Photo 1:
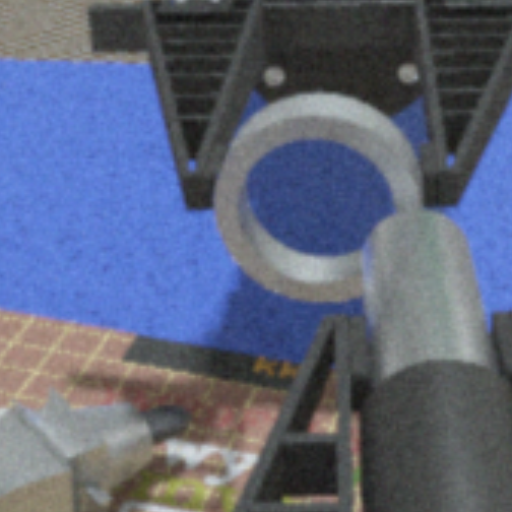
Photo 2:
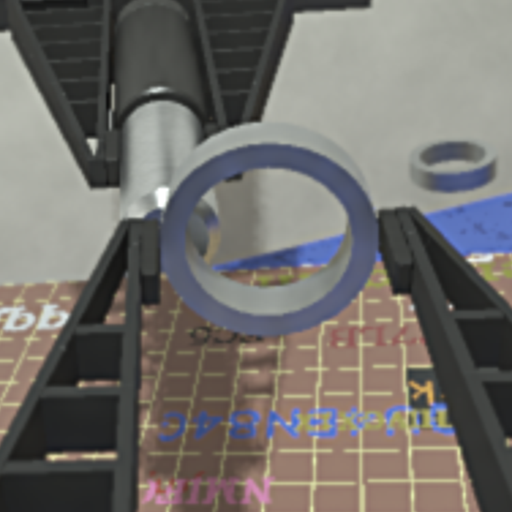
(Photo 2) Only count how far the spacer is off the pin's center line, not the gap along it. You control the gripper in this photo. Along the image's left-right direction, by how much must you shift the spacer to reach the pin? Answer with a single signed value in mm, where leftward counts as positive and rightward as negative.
+15.3 mm
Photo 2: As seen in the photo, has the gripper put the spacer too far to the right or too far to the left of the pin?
It has put it too far to the right.
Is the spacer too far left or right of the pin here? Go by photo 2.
right
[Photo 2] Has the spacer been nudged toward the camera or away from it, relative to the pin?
Toward it
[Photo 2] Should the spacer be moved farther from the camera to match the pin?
Yes
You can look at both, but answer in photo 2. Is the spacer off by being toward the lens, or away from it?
Toward the lens, 3.2 mm.
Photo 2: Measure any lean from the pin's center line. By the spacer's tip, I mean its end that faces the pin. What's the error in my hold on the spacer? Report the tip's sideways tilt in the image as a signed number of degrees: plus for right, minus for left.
6°
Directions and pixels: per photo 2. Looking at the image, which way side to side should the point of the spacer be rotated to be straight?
Left
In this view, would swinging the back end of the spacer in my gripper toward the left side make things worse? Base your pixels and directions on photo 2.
Yes
